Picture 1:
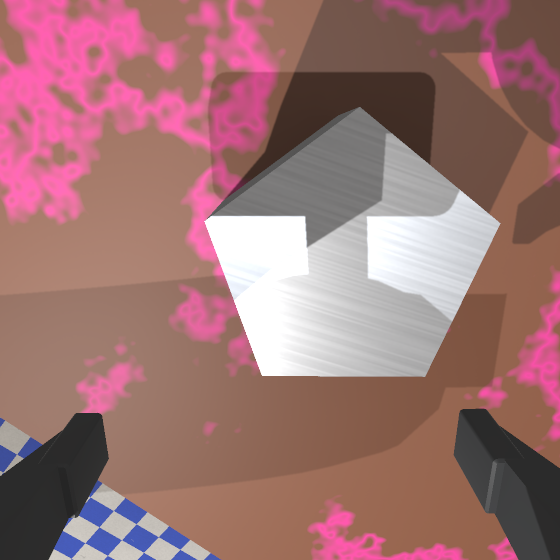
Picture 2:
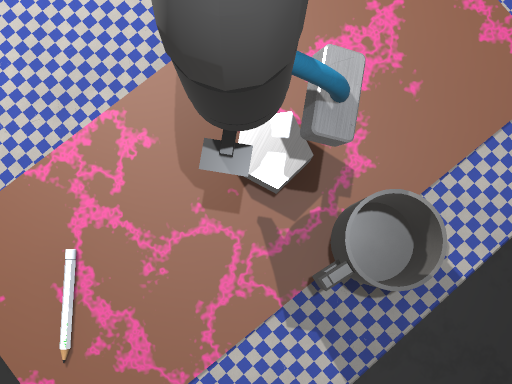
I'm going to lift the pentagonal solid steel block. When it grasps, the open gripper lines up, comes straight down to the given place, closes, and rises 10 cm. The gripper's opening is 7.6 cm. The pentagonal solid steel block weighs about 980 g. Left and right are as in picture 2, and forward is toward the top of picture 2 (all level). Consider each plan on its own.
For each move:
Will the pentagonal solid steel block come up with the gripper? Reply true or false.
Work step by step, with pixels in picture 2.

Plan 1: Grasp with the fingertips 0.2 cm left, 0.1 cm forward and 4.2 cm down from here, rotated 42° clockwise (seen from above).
Open fingertips: (208, 151) and (272, 101)
Their height above the table: 2.0 cm
Way in: clear.
The fingers overlap it by 1.7 cm from their tips.
They meet a corner or a slope.
That's too steep for friction to hold.
Answer: false

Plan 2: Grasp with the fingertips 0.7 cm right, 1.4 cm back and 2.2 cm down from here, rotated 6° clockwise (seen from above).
Open fingertips: (237, 178) and (260, 97)
Their height above the table: 4.0 cm
Way in: clear.
Between the pads: nothing. They close 0.3 cm short of it.
Answer: false
